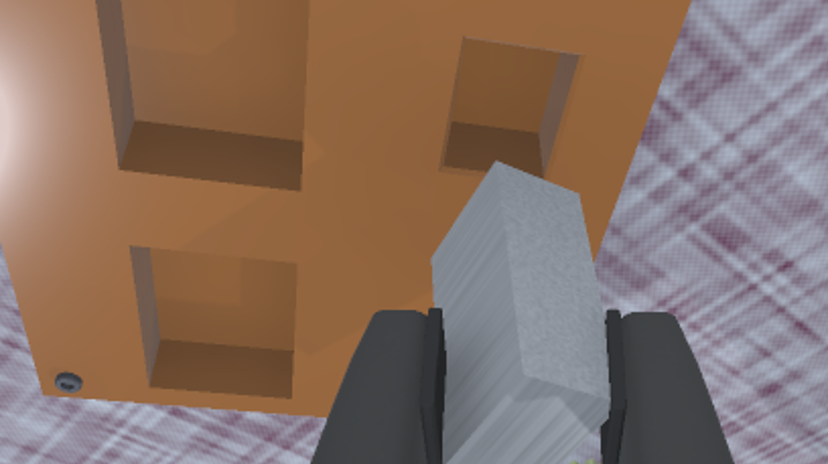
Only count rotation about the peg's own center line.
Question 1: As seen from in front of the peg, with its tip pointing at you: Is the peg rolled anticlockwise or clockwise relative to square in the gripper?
anticlockwise
